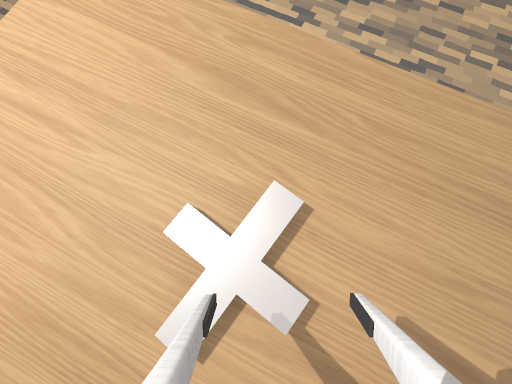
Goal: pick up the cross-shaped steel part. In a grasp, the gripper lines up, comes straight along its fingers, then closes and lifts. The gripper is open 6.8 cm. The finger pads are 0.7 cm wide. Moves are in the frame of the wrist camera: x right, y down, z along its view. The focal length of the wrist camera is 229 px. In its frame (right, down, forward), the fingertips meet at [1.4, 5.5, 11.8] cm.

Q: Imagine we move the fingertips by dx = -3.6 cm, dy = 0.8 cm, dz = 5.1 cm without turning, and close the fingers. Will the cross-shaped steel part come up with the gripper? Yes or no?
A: No

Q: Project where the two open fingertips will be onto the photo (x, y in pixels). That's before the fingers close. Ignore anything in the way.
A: [179, 278] and [271, 277]
